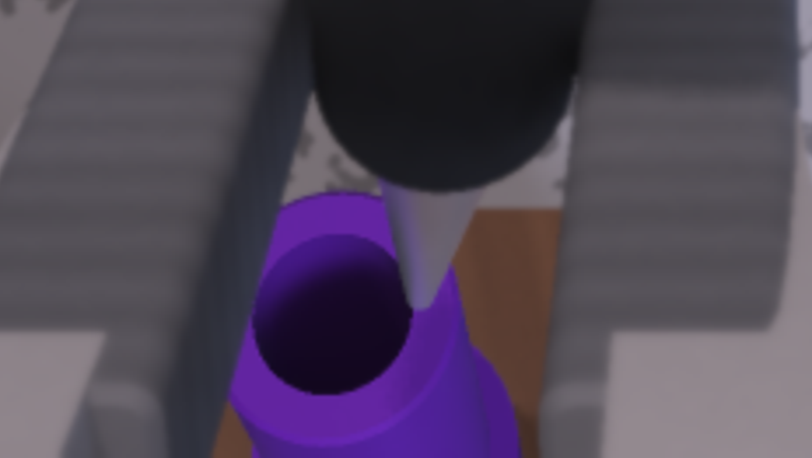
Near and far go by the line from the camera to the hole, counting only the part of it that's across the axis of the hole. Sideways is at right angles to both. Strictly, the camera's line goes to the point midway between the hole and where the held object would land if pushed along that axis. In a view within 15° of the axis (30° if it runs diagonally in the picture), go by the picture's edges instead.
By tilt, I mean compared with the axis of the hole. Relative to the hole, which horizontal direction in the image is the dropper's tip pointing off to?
Left

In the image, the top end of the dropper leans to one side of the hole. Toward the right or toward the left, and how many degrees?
Toward the right, 5°

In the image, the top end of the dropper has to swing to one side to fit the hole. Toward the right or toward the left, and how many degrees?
Toward the left, 5°

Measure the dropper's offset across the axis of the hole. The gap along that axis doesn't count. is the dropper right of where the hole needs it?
yes

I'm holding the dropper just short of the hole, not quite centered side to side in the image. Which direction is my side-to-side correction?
Leftward.

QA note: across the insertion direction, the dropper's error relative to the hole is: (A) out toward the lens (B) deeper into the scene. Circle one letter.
A
